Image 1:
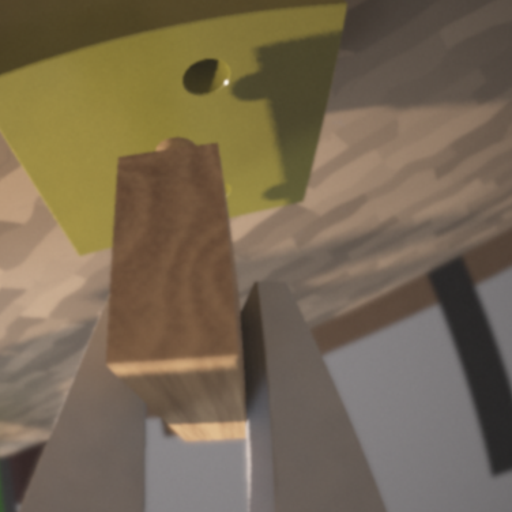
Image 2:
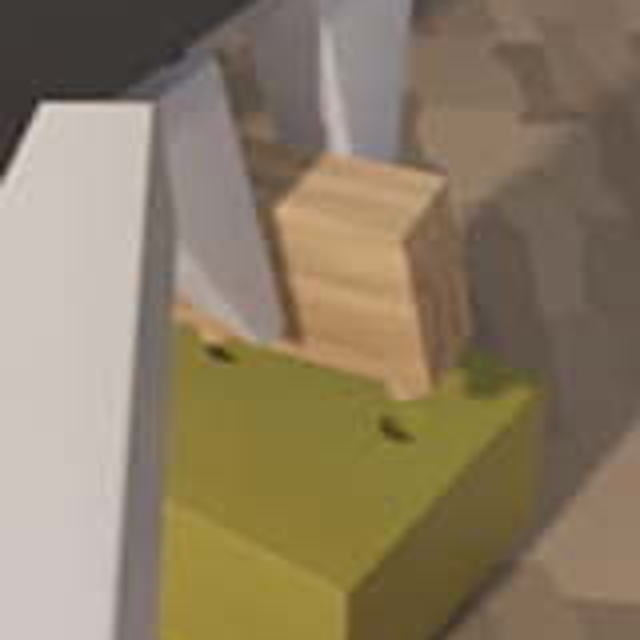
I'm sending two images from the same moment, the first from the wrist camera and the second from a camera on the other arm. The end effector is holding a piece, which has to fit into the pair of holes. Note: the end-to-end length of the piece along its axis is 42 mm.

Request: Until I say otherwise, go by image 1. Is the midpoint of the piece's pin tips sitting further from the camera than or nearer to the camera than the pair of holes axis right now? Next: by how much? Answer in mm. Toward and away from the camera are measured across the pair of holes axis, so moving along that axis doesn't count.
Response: Further, 4 mm

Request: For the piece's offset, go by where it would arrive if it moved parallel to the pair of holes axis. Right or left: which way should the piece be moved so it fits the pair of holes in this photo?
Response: right

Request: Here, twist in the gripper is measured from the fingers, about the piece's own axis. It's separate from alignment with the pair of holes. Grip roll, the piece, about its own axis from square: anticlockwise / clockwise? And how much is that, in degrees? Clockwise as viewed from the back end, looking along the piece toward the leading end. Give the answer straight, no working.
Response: Anticlockwise, 14.1 deg

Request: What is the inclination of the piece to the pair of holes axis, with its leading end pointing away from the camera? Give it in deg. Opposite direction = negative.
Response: 6.8

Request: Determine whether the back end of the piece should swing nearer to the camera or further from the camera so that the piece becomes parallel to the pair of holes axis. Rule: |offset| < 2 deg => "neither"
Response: Further

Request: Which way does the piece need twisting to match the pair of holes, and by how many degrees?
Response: Clockwise, 4.1°

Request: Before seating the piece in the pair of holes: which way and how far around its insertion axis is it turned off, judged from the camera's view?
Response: counterclockwise 4.1°

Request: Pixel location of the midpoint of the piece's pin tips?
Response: [193, 214]

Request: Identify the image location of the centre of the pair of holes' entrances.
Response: [211, 143]

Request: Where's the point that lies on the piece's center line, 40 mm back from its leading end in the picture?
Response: [201, 403]

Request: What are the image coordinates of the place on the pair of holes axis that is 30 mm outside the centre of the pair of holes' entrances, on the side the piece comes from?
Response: [253, 262]

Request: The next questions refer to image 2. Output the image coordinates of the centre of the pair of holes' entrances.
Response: [314, 384]

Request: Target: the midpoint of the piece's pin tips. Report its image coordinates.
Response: [312, 357]

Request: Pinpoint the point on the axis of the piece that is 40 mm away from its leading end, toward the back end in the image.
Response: [265, 180]

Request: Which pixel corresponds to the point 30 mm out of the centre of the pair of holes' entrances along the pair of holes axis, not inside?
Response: [315, 250]

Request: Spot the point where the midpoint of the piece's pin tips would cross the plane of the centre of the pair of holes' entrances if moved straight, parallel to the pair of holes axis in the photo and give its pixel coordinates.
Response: [311, 417]

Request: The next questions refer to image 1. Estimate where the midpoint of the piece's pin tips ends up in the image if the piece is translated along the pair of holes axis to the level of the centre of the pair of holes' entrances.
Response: [178, 165]

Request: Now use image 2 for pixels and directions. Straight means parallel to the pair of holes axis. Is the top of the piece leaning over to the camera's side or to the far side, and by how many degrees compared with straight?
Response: To the camera's side, 6.5 degrees.

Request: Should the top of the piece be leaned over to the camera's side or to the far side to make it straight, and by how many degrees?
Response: To the far side, 6.5 degrees.
